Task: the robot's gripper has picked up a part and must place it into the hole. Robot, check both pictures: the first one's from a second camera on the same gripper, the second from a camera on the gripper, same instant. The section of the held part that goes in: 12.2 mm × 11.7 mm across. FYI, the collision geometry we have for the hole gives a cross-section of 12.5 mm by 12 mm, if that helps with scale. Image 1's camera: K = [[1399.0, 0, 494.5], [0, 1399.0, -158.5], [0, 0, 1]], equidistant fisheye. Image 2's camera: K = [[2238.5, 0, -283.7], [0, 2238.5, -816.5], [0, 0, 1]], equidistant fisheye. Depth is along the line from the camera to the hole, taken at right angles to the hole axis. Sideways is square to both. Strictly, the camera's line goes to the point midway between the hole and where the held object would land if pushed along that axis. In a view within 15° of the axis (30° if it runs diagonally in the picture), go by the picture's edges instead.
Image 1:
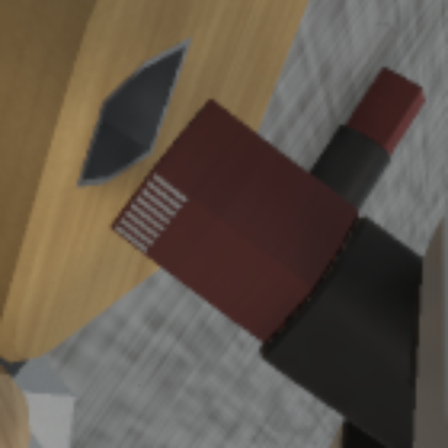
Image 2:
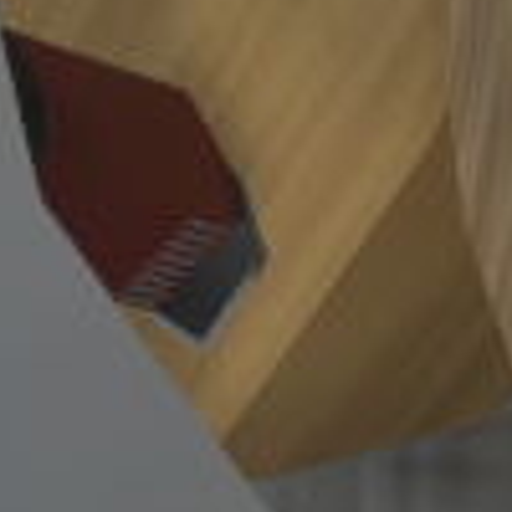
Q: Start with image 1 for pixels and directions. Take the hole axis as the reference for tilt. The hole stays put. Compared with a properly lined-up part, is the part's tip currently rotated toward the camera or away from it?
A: The tip is rotated 17.4° toward the camera.
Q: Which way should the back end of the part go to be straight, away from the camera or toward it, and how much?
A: Toward the camera, 17.4 degrees.
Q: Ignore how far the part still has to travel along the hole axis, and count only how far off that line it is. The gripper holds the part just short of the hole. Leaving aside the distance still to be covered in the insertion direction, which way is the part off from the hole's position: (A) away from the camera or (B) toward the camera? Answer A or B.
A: A
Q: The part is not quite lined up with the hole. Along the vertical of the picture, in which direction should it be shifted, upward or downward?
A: Upward
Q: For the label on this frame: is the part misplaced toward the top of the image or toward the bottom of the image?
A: Bottom
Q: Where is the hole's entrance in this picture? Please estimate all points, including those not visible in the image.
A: [131, 119]
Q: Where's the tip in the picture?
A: [155, 167]
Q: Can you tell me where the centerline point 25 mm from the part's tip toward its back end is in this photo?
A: [372, 329]
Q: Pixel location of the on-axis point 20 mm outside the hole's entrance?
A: [312, 236]
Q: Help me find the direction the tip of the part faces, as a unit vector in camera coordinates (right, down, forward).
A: [-0.79, -0.61, -0.02]
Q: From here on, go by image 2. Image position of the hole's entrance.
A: [186, 239]
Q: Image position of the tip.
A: [164, 209]
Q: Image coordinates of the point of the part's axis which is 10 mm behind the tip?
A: [55, 177]
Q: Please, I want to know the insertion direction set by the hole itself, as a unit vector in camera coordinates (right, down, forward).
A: [0.86, 0.17, 0.47]
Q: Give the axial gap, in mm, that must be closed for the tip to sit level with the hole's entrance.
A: 3.7 mm
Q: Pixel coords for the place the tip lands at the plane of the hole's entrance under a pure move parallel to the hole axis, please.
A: [205, 204]
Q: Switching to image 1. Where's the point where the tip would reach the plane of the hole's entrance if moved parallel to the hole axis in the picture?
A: [124, 146]
